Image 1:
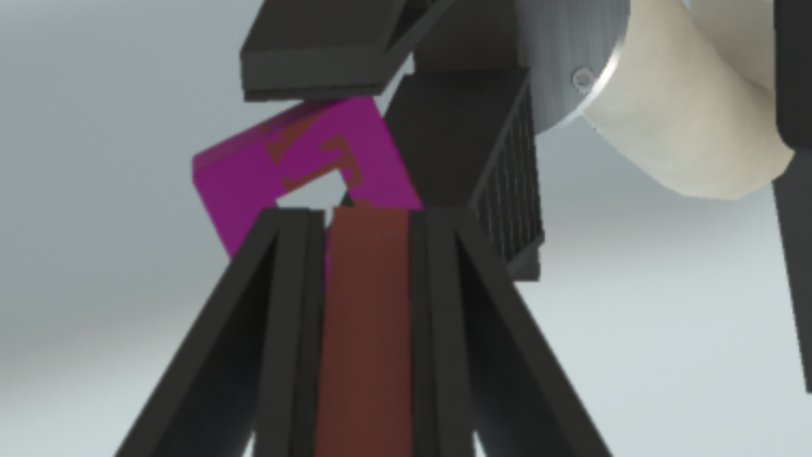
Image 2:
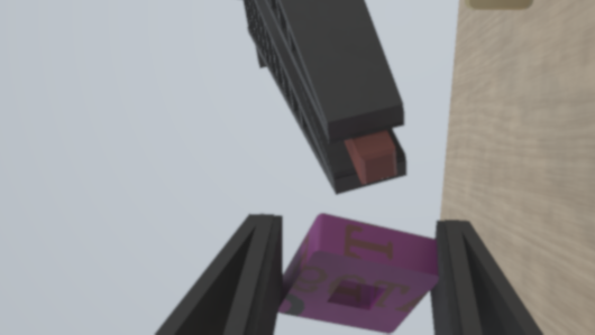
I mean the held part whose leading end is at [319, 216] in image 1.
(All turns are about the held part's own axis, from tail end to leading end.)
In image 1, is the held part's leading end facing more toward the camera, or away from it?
toward
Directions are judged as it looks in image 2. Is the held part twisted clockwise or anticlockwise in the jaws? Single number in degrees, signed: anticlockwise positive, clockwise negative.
-19
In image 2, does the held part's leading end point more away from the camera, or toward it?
away
